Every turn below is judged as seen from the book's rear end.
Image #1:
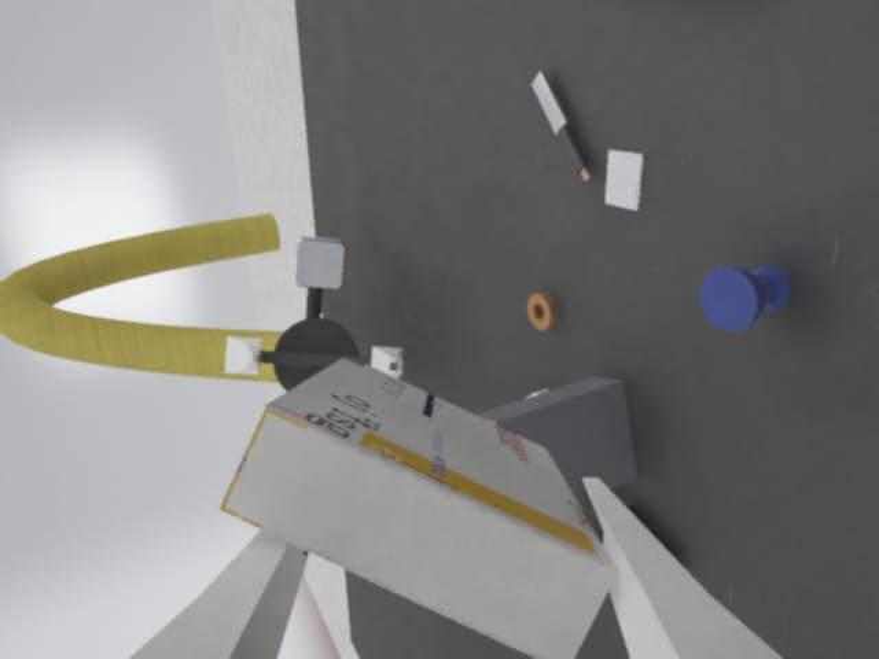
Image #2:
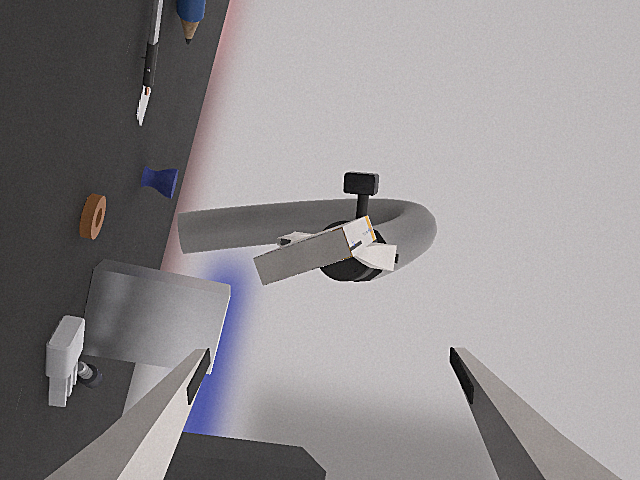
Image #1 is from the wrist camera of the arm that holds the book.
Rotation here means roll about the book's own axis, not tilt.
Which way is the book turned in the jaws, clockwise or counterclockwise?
clockwise

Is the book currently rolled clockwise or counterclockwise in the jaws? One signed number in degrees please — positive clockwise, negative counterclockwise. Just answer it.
26
